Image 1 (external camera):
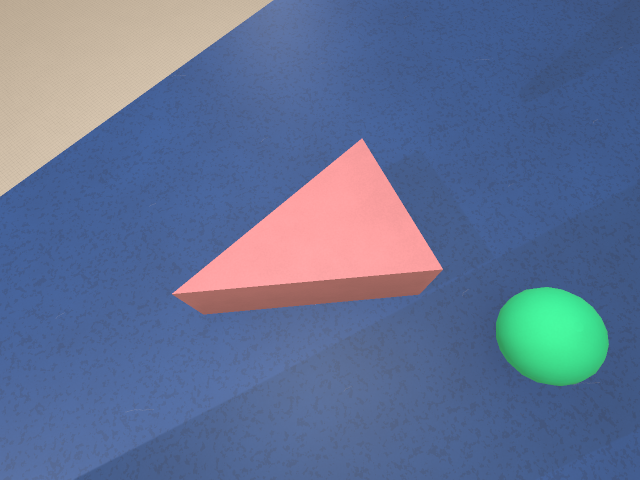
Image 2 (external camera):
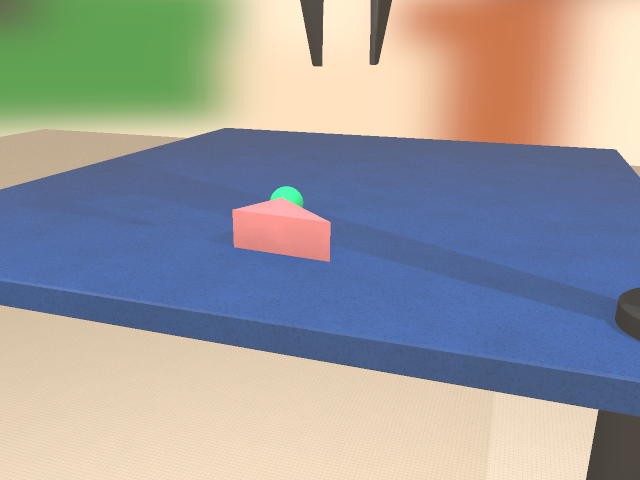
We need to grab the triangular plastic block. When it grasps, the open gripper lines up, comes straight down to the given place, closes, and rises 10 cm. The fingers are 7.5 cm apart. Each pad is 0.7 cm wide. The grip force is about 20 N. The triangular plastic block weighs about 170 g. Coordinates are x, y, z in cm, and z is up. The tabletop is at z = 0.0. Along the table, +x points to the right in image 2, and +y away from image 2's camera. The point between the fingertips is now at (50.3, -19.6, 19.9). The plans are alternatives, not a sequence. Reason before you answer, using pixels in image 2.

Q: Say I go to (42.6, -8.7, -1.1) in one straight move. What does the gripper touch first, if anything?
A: Path of the gripper's tip: (347, 65) to (278, 236)
Height above the table: 19.9 cm to -1.1 cm
After 18.4 cm, a finger hits the triangular plastic block at (270, 206).
Answer: The triangular plastic block

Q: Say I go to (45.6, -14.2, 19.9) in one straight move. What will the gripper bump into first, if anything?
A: Path of the gripper's tip: (347, 65) to (300, 63)
Height above the table: 19.9 cm to 19.9 cm
Nothing is in the way.
Answer: Nothing

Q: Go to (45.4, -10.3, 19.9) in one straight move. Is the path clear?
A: Path of the gripper's tip: (347, 65) to (299, 62)
Height above the table: 19.9 cm to 19.9 cm
Nothing is in the way.
Answer: Yes

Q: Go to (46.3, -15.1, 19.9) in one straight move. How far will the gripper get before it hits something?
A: Path of the gripper's tip: (347, 65) to (306, 63)
Height above the table: 19.9 cm to 19.9 cm
Nothing is in the way.
Answer: All the way

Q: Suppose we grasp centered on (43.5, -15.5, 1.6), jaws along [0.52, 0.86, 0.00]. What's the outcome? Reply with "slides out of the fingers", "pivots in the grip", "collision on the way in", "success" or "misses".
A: Open fingertips: (261, 241) and (299, 224)
Their height above the table: 1.6 cm
Way in: clear.
The fingers overlap it by 2.8 cm from their tips.
Width at the pads: 5.4 cm
Once gripped, the pads press on it about 20° from head-on.
Weight: about 170 g
Center of mass: (280, 227), 0.2 cm horizontally from the middle of where it's gripped
The pads can hold that.
Answer: success

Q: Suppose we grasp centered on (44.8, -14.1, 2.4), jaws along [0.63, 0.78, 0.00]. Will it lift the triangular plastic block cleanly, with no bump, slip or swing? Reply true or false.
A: Open fingertips: (271, 229) and (314, 215)
Their height above the table: 2.4 cm
Way in: a finger hits the triangular plastic block at (272, 213).
Answer: false

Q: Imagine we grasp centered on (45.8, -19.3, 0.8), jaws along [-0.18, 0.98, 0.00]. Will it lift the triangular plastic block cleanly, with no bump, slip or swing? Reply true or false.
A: Open fingertips: (295, 239) and (306, 262)
Their height above the table: 0.8 cm
Way in: a finger hits the triangular plastic block at (292, 210).
Answer: false

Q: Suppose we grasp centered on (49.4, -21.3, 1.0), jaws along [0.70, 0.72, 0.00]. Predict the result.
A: Open fingertips: (309, 264) and (358, 247)
Their height above the table: 1.0 cm
Way in: clear.
Between the pads: nothing. They close 0.6 cm to the side of it.
Answer: The fingers miss it, and close on air.
